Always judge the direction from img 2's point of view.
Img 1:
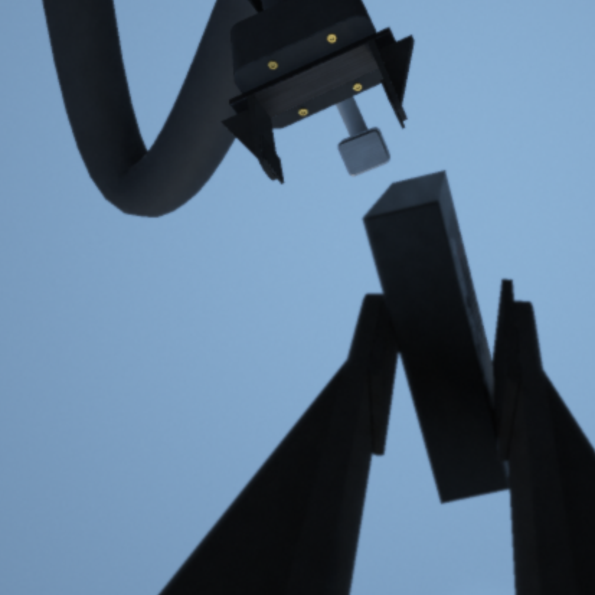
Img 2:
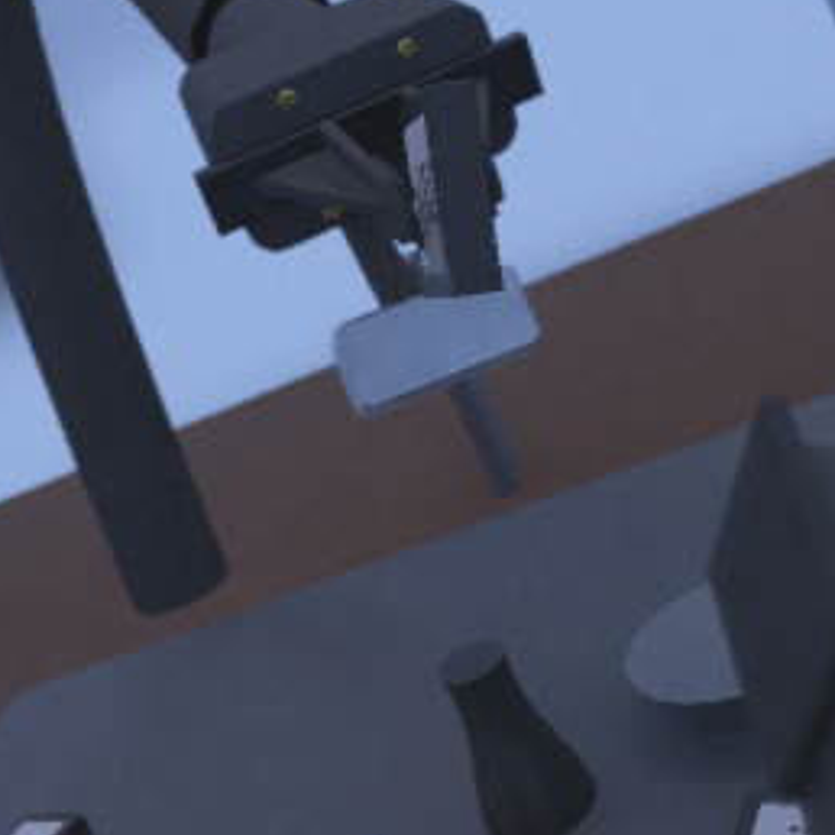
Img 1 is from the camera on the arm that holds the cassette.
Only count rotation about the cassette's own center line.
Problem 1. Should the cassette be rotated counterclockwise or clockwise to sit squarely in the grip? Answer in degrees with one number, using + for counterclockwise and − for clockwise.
17
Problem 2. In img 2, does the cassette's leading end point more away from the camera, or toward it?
Toward
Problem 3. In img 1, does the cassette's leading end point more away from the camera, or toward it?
Away
